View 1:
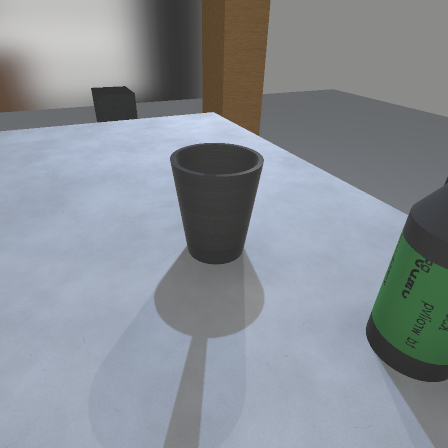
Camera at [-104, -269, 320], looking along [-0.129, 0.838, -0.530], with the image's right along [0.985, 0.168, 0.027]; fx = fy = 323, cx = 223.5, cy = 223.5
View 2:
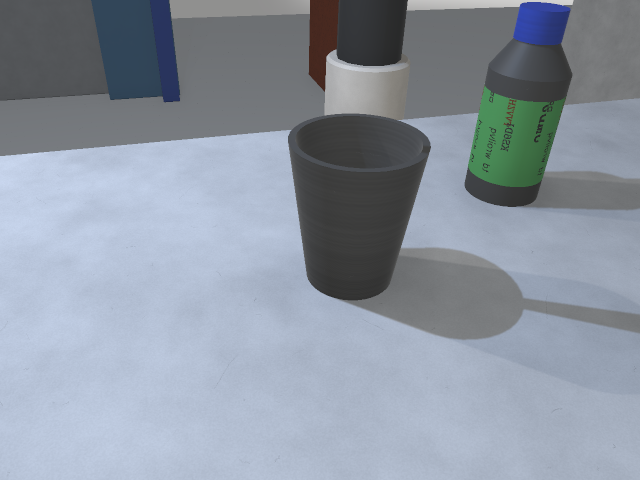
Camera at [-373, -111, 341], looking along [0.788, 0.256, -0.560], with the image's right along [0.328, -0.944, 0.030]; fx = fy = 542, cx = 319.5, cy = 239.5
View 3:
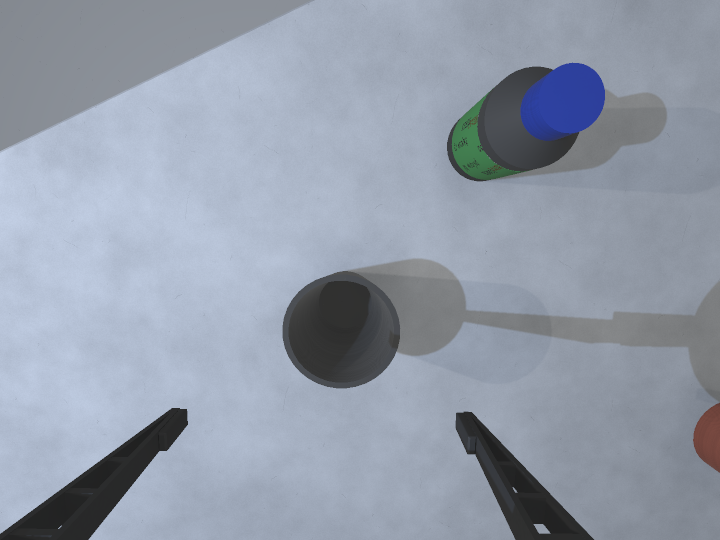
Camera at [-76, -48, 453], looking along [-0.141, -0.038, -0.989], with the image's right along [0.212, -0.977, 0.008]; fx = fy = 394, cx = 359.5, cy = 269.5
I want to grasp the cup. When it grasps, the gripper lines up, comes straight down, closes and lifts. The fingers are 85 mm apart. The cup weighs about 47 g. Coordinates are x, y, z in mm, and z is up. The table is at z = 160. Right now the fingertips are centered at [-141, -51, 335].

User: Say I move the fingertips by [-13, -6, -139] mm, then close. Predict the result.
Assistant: It's held firmly, and lifts cleanly.
